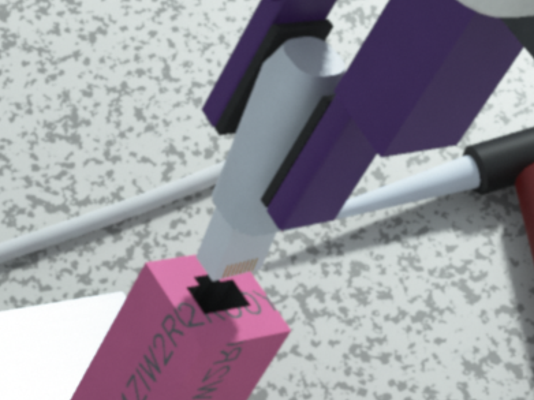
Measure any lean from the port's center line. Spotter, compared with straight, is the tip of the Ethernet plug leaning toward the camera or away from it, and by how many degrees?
Away from the camera, 4°
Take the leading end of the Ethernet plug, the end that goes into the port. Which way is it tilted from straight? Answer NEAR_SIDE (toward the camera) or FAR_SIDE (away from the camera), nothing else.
FAR_SIDE
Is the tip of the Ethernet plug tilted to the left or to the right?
The tip is tilted to the right.
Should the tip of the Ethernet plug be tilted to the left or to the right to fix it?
The tip should be tilted to the left.
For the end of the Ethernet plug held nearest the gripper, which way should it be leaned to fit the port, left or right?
right
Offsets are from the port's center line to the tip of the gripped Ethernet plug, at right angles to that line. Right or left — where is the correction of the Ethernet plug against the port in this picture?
Right
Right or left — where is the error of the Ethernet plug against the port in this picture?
Left
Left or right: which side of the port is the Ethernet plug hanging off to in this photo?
left
